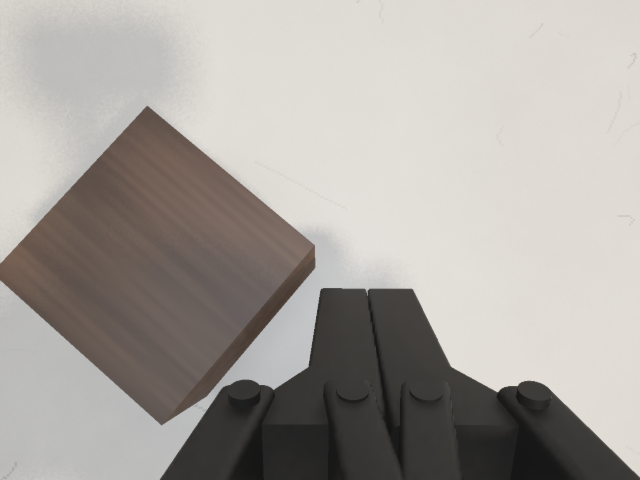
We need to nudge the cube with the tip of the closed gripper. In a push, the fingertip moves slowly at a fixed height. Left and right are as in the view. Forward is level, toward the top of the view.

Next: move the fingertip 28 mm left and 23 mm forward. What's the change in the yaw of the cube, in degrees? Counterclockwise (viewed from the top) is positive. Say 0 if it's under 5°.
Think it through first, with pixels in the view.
The push goes from (365, 336) to (232, 228).
In the view, it goes mostly left.
The center of mass is at (180, 269). Projected to the push's height, it's at (161, 261).
The push's line passes above the center of mass.
Pushing left, above the center of mass, turns it counterclockwise.
Answer: 35

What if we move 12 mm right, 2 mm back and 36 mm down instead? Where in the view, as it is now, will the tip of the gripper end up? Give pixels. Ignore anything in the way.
(398, 341)

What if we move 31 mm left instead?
(216, 338)

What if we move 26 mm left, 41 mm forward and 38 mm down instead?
(260, 186)

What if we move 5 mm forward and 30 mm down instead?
(355, 316)

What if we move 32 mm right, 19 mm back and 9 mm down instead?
(506, 423)

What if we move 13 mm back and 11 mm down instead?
(361, 395)
